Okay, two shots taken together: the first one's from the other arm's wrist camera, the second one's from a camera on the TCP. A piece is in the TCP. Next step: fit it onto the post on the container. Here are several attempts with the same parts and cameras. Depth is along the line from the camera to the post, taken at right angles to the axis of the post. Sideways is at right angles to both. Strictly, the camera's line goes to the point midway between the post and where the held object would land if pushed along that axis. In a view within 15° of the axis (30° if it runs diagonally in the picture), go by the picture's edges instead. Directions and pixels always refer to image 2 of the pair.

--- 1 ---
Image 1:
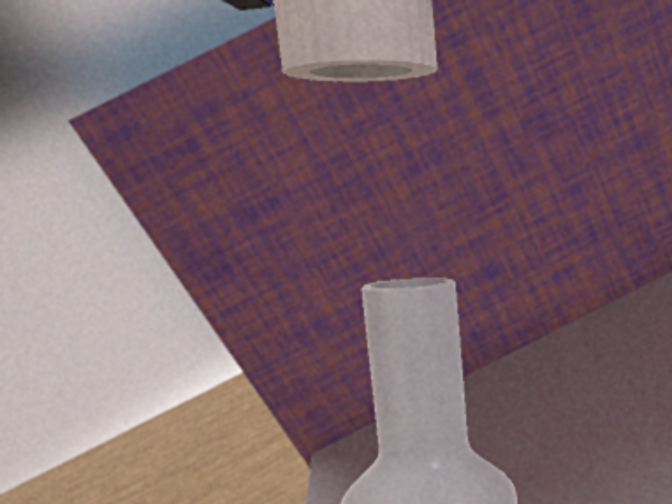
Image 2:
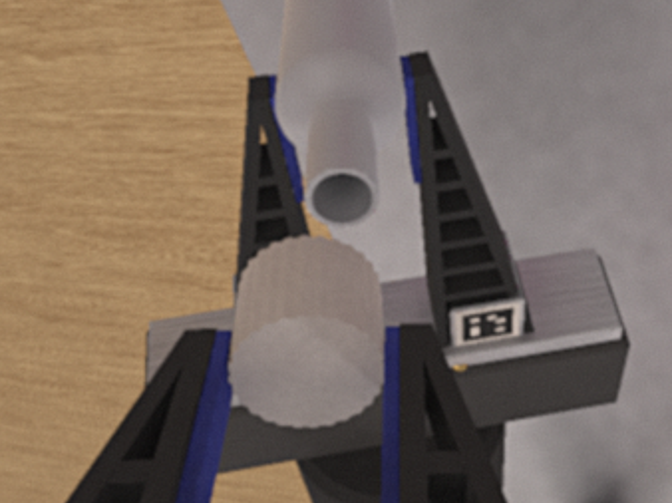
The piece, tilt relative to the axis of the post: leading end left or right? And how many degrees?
0°
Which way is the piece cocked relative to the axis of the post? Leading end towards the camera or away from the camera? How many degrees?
0°
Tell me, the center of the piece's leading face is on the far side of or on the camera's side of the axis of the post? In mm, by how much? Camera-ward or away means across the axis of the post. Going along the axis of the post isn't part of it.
3 mm to the camera's side
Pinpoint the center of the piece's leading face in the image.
(310, 291)
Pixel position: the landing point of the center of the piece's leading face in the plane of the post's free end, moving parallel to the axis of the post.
(313, 181)
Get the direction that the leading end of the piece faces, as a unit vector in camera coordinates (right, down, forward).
[-0.10, -0.53, 0.84]
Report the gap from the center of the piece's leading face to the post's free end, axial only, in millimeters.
23

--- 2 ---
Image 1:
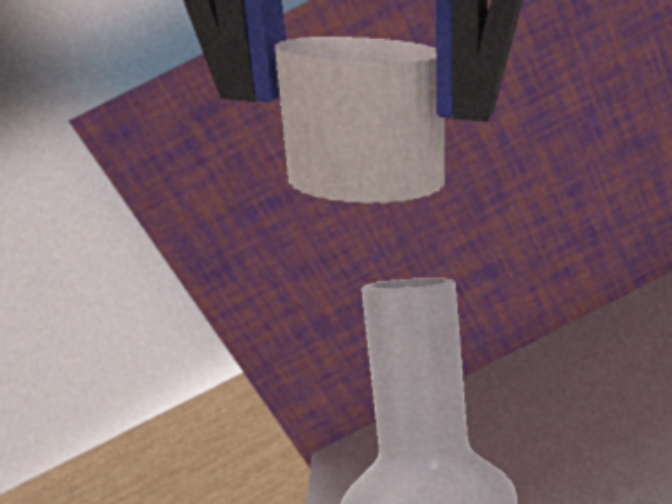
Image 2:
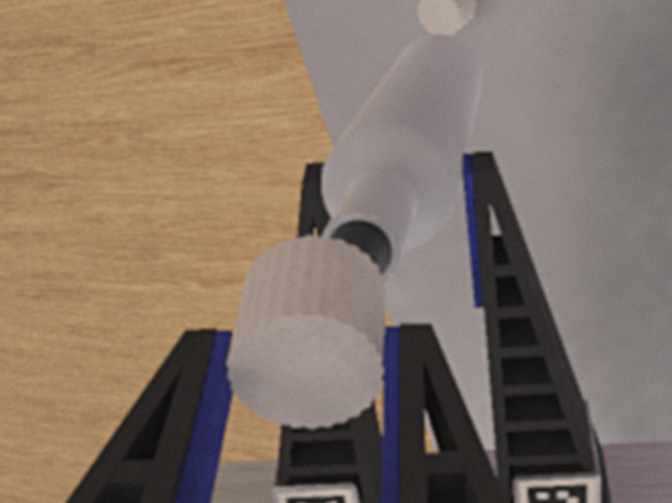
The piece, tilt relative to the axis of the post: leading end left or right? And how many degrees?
13° left
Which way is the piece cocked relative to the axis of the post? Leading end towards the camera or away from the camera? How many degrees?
11° towards
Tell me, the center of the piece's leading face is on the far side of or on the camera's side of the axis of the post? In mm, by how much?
2 mm to the far side
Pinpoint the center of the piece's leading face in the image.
(315, 292)
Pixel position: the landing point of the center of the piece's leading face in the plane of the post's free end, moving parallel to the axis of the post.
(334, 254)
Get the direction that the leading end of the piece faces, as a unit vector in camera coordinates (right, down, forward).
[-0.04, -0.52, 0.86]
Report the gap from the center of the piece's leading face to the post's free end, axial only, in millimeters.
11

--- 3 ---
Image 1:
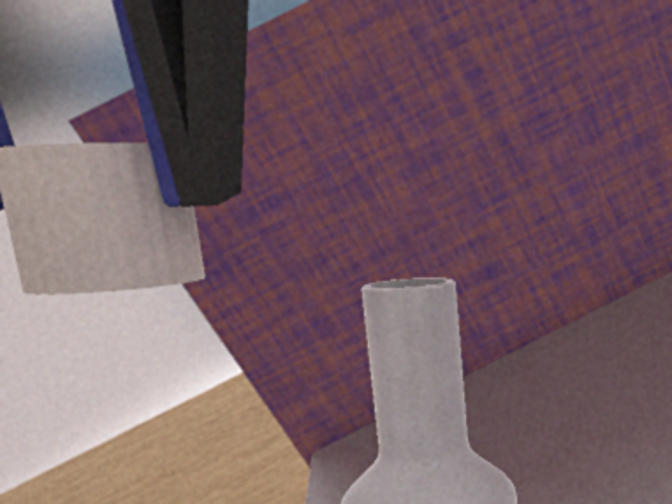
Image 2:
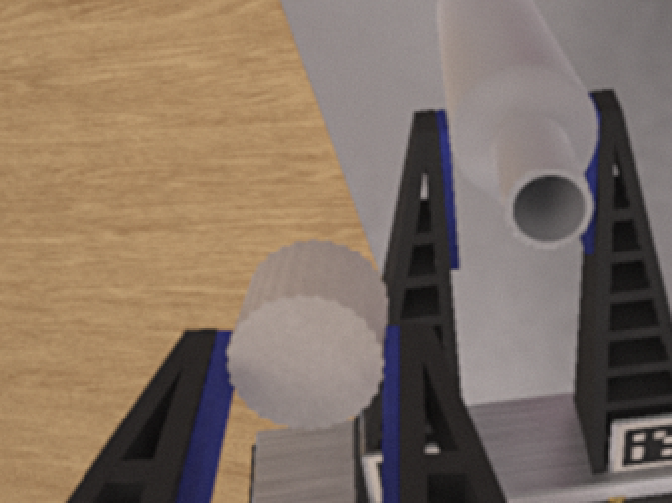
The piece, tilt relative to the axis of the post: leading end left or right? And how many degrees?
0°
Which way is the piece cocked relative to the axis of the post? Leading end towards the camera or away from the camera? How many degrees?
0°
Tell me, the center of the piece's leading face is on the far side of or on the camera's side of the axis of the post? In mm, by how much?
10 mm to the far side
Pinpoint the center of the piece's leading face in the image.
(317, 301)
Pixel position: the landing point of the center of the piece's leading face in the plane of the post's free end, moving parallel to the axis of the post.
(319, 292)
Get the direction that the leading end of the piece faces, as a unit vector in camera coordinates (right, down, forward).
[-0.02, -0.34, 0.94]
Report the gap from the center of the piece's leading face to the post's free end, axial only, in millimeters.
2
